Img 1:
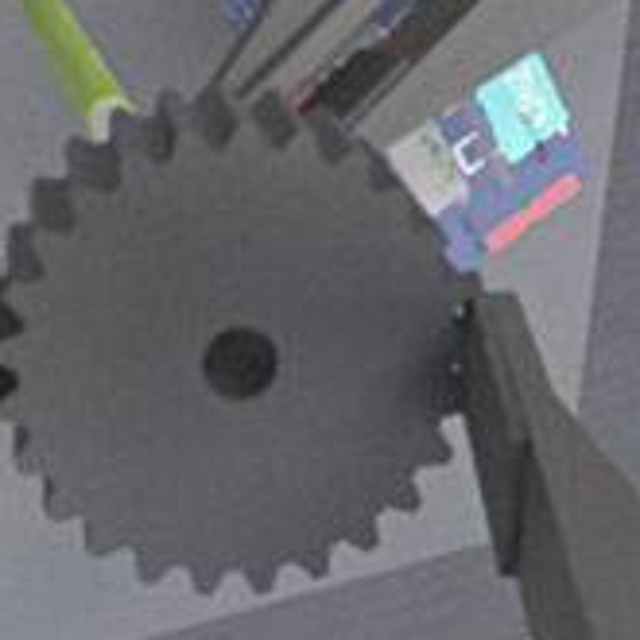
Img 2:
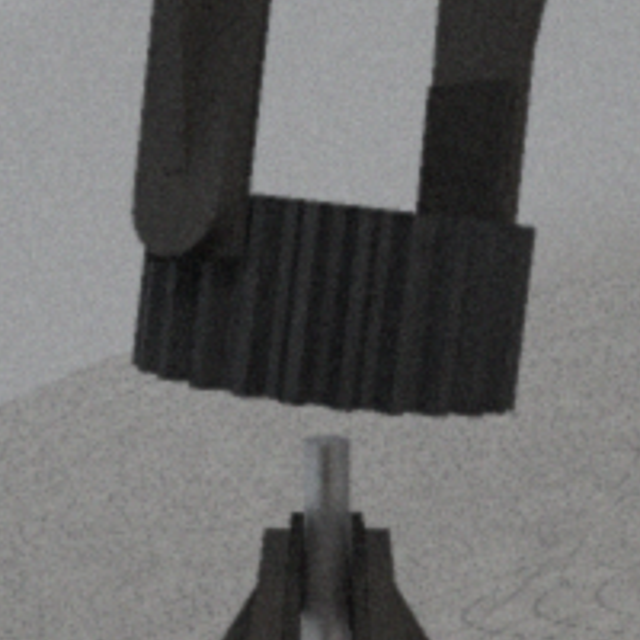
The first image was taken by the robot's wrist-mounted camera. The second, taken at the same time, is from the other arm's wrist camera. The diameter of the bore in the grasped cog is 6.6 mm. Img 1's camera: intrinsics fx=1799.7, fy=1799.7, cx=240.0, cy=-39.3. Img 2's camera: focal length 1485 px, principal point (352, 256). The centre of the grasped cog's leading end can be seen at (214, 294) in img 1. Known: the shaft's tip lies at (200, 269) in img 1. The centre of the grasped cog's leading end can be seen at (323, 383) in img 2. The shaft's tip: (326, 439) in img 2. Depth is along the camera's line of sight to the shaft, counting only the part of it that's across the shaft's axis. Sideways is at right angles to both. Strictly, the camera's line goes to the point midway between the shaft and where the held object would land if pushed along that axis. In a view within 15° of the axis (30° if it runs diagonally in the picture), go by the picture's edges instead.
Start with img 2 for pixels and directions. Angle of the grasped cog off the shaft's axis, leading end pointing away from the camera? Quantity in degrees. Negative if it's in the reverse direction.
-2
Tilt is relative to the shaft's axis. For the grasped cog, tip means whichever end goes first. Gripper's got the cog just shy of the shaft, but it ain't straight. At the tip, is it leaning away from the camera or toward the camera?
Toward
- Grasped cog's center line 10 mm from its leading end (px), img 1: (227, 328)
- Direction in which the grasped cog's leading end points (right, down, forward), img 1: [-0.12, -0.12, 0.99]
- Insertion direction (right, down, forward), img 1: [-0.23, -0.18, 0.96]
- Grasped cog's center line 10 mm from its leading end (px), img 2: (334, 292)
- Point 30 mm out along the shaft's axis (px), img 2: (326, 163)
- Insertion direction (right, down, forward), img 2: [0.00, 1.00, 0.07]
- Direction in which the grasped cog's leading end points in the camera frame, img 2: [-0.12, 0.99, 0.03]
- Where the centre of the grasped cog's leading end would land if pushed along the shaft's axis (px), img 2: (323, 439)
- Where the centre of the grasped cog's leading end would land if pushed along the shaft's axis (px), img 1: (201, 272)
